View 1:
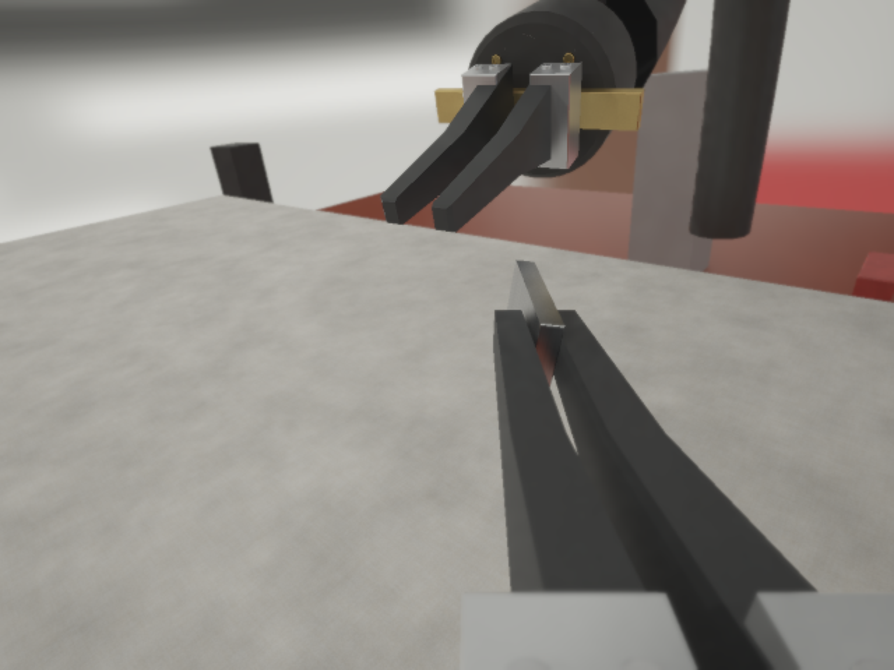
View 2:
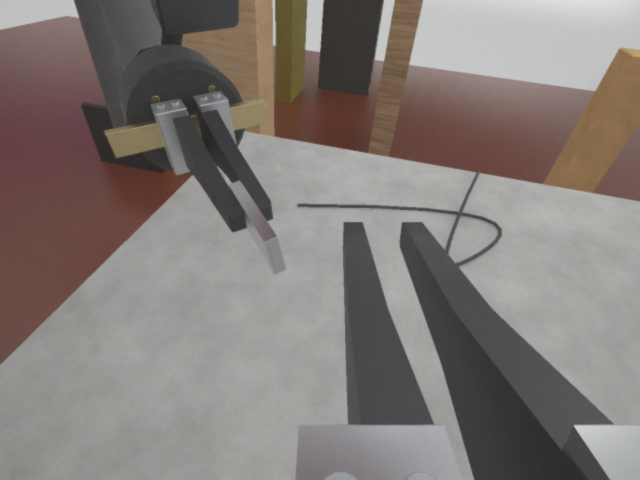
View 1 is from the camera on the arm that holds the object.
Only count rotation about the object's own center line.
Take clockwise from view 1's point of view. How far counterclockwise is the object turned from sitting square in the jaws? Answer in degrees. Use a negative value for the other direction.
-6

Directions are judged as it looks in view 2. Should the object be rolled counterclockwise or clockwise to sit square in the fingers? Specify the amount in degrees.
6° clockwise
